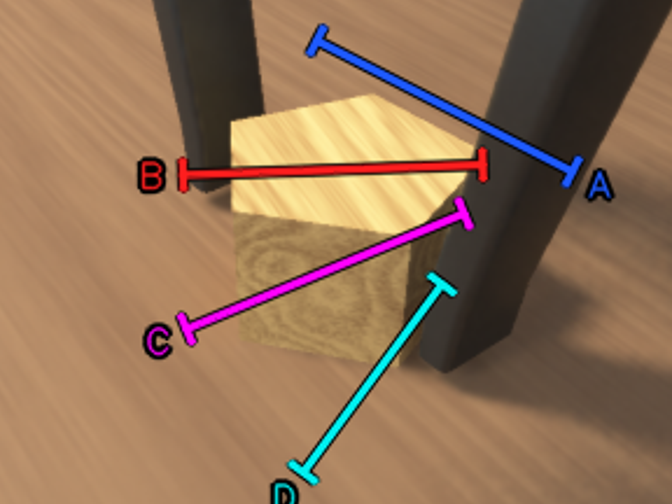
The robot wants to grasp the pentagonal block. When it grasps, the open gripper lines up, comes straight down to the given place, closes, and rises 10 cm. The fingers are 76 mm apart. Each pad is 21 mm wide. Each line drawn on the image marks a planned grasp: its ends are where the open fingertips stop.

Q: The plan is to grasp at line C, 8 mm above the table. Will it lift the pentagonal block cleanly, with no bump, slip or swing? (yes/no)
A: yes
